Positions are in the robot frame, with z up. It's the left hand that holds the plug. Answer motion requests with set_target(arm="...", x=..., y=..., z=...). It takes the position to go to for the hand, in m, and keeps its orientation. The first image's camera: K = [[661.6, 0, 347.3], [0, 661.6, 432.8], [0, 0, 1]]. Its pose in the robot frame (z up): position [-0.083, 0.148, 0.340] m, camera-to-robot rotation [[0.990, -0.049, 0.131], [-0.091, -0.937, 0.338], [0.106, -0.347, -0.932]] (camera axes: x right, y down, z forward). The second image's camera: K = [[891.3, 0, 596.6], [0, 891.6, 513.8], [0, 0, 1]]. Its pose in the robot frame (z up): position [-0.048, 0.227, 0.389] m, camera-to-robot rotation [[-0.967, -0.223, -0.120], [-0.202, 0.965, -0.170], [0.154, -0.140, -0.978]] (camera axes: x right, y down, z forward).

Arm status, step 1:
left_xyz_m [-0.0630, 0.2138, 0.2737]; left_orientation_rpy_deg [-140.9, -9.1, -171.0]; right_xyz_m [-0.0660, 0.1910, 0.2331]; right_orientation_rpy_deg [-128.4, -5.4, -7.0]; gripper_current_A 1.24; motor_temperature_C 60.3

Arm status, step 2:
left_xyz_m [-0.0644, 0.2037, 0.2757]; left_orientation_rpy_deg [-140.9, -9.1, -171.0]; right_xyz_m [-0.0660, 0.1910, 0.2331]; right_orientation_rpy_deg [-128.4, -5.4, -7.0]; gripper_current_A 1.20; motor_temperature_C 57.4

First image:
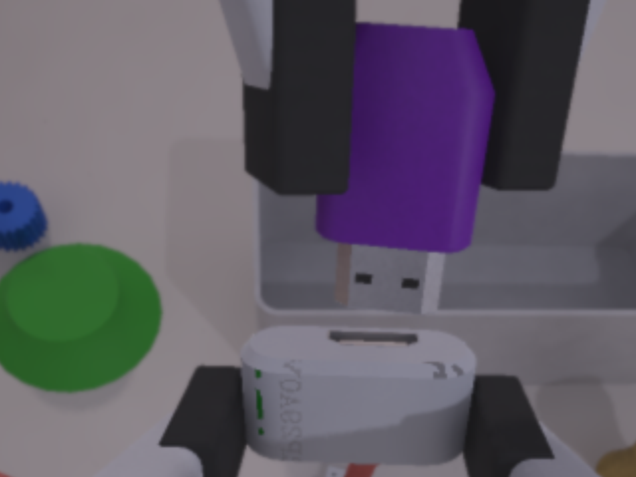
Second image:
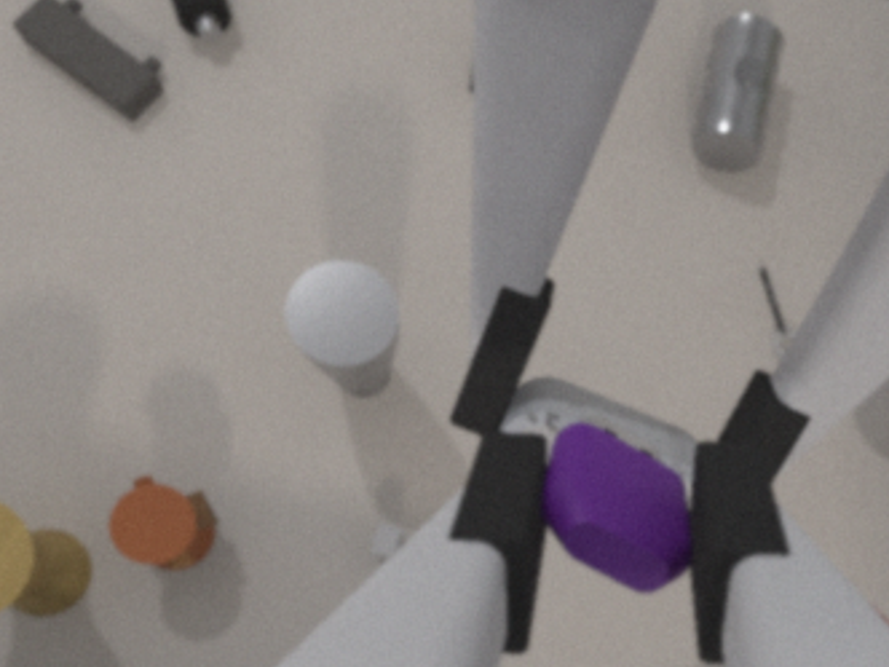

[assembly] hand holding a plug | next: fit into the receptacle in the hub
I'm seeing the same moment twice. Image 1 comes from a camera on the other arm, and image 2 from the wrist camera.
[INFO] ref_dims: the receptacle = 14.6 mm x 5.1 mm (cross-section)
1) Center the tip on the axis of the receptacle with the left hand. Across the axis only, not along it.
set_target(arm="left", x=-0.0629, y=0.2157, z=0.2664)

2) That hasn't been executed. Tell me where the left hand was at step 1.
[-0.0630, 0.2138, 0.2737]

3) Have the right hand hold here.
set_target(arm="right", x=-0.0660, y=0.1910, z=0.2331)
